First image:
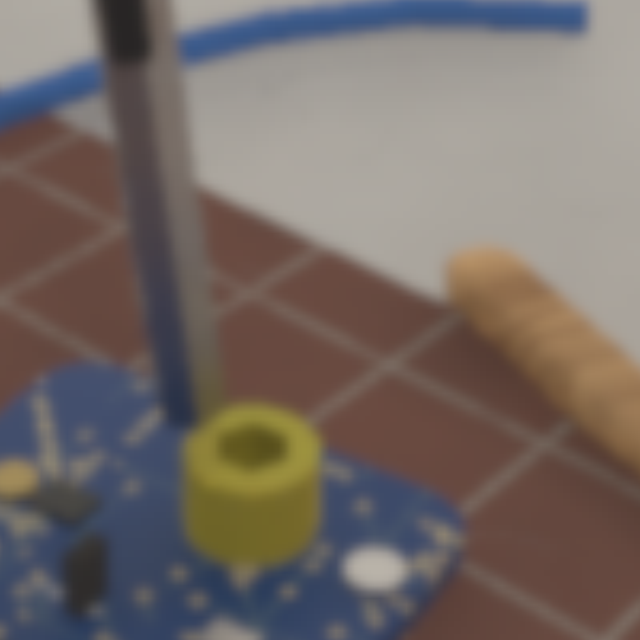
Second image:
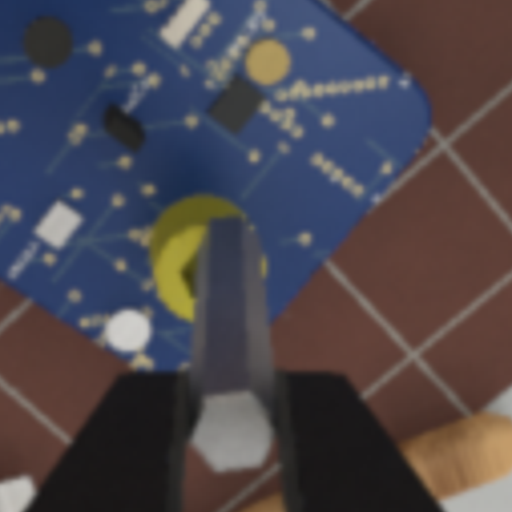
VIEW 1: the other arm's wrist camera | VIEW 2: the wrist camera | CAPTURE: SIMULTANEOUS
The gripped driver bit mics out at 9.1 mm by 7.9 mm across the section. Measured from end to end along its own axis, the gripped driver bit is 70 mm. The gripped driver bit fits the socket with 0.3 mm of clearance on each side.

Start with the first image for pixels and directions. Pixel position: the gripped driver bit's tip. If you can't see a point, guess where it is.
(191, 408)
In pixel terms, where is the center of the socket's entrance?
(252, 447)
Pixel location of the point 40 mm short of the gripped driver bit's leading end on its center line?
(153, 151)
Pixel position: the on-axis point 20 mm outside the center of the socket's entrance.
(253, 312)
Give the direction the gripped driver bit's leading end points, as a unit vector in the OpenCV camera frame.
[0.08, 0.76, 0.65]
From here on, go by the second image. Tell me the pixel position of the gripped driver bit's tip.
(229, 241)
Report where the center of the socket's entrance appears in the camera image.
(211, 274)
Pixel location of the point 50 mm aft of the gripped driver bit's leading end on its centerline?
(231, 361)
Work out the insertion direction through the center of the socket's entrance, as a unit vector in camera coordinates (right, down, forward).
[-0.13, -0.44, 0.89]
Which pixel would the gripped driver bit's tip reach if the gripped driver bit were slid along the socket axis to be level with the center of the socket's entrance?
(224, 229)
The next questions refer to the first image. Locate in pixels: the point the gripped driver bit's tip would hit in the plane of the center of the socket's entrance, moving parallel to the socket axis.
(191, 440)
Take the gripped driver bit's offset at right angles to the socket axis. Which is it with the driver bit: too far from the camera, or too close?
Too far from the camera, 1 mm.
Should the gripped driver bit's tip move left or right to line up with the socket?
Right
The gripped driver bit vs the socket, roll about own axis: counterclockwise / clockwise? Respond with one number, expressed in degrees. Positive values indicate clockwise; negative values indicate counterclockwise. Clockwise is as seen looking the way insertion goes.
-17
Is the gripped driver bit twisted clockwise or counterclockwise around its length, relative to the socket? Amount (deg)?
Counterclockwise, 17°
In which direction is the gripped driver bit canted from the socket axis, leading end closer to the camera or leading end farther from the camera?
Farther
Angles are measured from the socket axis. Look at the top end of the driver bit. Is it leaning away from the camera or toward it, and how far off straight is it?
Toward the camera, 8 degrees
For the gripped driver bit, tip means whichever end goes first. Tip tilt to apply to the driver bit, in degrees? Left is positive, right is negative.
+5°
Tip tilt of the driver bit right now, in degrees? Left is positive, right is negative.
-5°
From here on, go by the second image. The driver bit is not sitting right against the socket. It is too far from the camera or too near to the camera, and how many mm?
Too near to the camera, by 6 mm.
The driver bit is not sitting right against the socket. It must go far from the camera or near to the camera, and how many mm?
Far from the camera, by 6 mm.
